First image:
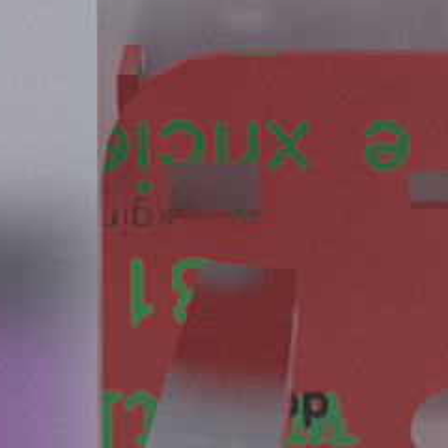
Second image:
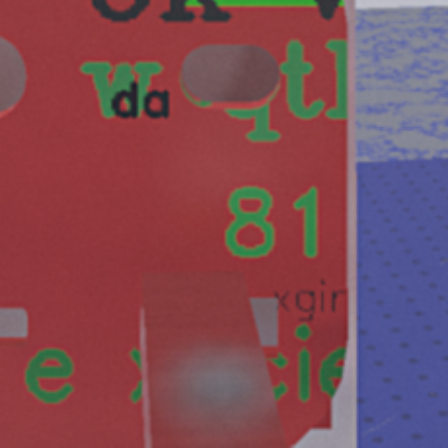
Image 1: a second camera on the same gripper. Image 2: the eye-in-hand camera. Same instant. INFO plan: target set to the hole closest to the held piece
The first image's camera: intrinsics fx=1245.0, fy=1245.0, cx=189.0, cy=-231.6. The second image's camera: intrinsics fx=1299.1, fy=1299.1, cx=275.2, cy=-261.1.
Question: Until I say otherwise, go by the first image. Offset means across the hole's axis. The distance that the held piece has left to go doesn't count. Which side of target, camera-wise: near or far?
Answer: Far.
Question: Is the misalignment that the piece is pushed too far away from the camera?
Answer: Yes
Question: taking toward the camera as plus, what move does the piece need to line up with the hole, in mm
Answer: +9 mm
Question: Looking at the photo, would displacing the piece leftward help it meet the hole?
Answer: Yes
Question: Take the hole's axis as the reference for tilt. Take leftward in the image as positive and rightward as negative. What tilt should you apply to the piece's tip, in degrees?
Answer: 7°
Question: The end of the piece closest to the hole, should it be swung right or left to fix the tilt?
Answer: It should be swung left.
